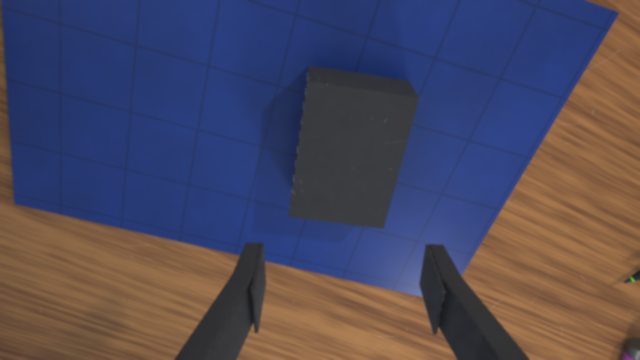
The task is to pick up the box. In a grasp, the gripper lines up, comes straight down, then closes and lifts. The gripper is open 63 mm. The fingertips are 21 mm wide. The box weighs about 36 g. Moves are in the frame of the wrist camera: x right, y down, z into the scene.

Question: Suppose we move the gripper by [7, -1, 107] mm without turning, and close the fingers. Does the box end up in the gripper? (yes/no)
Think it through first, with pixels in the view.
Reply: Open fingertips: [296, 230] and [393, 231]
Their height above the table: 14 mm
Way in: clear.
Between the pads: nothing. They close 3 mm to the side of it.
Answer: no
